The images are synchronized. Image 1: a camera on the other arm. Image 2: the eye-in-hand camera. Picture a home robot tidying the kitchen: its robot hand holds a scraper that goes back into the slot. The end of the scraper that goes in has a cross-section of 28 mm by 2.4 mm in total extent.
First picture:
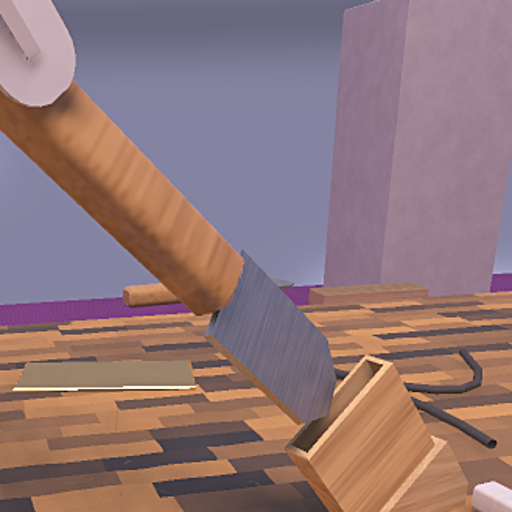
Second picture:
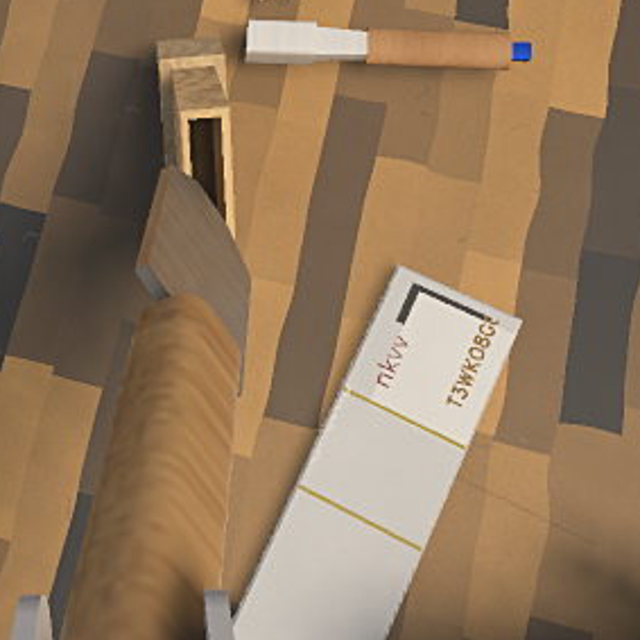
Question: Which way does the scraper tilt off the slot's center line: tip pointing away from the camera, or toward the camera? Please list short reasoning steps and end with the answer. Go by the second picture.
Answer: Tip at (210, 205)
50 mm back along its center line: (185, 356)
If it were straight, that would be at (235, 318)
The difference has a component of 30.1 px away from the camera
At about 5.94 px/mm, that's 30.1 / 5.94 = 5.1 mm
Its back end leans asin(5.1 / 50) = 6° that way, so its tip points toward the camera
Answer: toward
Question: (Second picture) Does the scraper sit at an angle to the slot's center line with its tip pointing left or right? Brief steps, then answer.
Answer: Tip at (210, 205)
50 mm back along its center line: (185, 356)
If it were straight, that would be at (235, 318)
The difference has a component of 57.5 px left
At about 6.64 px/mm, that's 57.5 / 6.64 = 8.7 mm
Its back end leans asin(8.7 / 50) = 10° that way, so its tip points right
Answer: right
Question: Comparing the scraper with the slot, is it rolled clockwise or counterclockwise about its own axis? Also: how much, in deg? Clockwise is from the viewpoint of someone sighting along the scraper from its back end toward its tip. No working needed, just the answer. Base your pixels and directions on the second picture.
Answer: counterclockwise, 29°
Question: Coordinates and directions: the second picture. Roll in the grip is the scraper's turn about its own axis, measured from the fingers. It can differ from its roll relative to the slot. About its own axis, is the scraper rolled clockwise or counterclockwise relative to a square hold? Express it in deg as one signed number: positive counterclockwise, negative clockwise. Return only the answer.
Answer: 29
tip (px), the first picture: (330, 398)
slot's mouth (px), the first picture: (337, 405)
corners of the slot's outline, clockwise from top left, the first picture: (366, 359), (383, 364), (307, 452), (291, 445)
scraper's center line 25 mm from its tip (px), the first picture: (272, 340)
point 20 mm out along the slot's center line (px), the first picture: (306, 354)
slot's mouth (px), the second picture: (208, 196)
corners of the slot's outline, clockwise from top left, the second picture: (188, 119), (221, 116), (228, 270), (197, 272)
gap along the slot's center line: 3.5 mm
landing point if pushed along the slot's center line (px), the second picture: (209, 199)
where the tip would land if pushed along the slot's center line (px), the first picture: (335, 406)
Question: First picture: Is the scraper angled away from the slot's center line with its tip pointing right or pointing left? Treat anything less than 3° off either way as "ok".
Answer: right
